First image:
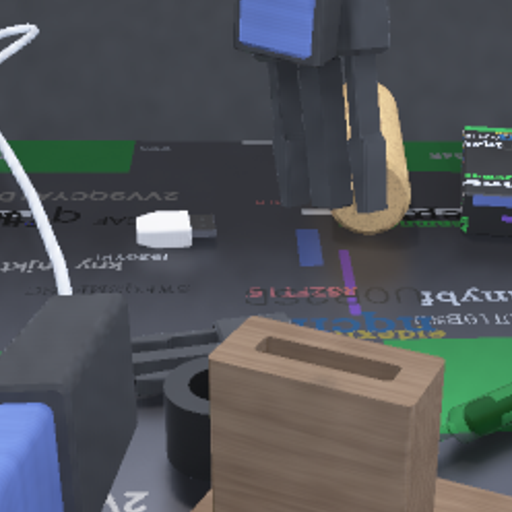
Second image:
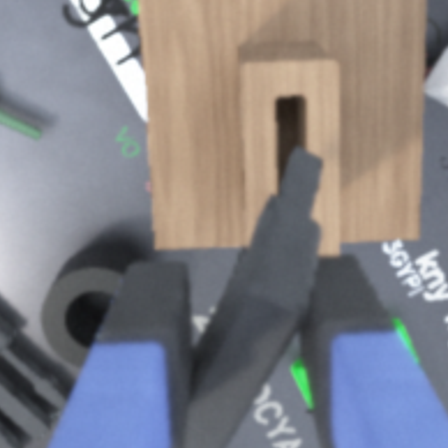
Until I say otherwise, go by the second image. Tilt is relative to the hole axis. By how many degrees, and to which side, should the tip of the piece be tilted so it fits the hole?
11° to the left
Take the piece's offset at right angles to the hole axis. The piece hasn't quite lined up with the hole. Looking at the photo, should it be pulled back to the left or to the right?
It should be pulled back to the right.
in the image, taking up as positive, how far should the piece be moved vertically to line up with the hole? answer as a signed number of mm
+1.5 mm
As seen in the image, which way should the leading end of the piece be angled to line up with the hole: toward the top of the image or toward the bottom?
bottom
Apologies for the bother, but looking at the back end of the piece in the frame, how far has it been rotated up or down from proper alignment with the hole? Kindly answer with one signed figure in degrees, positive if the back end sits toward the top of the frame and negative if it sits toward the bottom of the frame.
-12°
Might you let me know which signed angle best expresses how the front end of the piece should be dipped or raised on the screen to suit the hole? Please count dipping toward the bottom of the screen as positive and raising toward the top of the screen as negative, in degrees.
+12°
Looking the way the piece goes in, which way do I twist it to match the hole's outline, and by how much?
Counterclockwise, 27°
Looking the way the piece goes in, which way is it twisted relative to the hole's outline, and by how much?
Clockwise, 27°
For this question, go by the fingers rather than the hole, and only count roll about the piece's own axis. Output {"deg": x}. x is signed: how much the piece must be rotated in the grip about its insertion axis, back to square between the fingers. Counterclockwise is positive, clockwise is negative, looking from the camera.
{"deg": 26}
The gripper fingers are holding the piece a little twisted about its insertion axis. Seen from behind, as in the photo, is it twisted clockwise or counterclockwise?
Clockwise
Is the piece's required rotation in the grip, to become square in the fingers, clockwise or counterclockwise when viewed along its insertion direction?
Counterclockwise
